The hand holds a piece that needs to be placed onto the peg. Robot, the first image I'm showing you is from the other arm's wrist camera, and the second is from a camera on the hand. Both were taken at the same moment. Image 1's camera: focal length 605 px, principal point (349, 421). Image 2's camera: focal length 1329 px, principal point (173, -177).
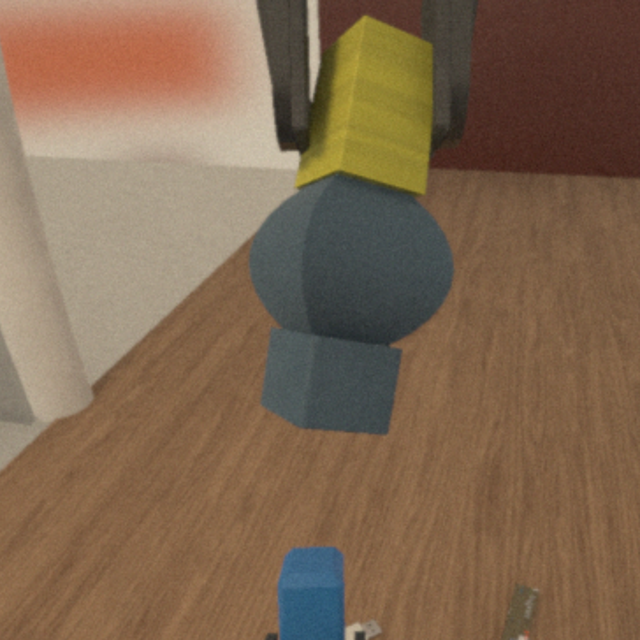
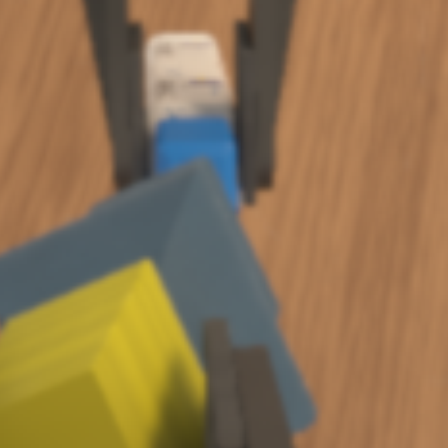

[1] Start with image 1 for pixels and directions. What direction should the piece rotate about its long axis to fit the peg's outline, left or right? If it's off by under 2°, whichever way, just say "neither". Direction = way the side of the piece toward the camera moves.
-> left
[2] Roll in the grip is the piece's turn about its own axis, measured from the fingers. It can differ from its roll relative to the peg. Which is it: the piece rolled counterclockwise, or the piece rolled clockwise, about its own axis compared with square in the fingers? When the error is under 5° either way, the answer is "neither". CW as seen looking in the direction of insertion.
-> counterclockwise
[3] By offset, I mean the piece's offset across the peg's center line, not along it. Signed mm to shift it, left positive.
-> 2.5 mm
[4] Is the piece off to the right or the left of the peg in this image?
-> The right
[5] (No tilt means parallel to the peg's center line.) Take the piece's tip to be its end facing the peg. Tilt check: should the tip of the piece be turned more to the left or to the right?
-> right
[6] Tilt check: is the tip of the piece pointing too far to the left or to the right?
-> left
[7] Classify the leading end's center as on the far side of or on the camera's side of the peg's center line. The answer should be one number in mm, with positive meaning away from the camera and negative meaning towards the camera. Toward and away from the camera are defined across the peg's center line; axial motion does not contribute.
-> 0.2
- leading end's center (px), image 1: (321, 419)
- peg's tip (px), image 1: (312, 559)
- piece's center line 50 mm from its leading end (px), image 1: (363, 146)
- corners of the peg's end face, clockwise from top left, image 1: (292, 547), (335, 546), (334, 573), (286, 574)
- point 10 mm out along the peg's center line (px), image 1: (310, 510)
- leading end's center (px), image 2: (185, 258)
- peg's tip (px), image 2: (197, 201)
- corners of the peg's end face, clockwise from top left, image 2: (167, 156), (225, 155), (227, 246), (169, 247)
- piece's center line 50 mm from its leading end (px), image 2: (105, 419)
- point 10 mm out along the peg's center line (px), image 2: (199, 219)
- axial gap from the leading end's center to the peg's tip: 27.9 mm
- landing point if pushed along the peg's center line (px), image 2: (181, 203)
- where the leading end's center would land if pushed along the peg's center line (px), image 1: (324, 558)
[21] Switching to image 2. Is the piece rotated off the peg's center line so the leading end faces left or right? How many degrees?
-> right, 10.2°
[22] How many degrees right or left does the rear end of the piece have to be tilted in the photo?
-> 10.2° right.
